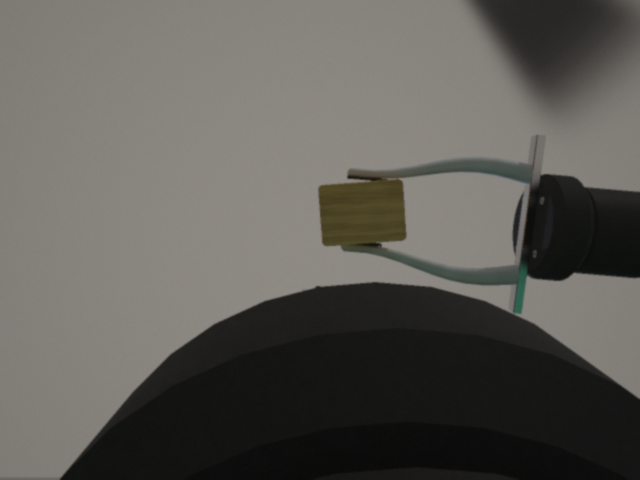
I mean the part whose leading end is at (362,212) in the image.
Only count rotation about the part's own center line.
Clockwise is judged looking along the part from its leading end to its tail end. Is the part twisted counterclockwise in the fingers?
yes
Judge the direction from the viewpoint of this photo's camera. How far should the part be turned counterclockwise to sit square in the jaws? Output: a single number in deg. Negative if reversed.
-9
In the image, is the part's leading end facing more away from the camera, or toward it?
toward
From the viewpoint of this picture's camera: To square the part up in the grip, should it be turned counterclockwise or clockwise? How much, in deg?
9° clockwise
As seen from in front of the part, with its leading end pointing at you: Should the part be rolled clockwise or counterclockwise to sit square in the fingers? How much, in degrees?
9° clockwise
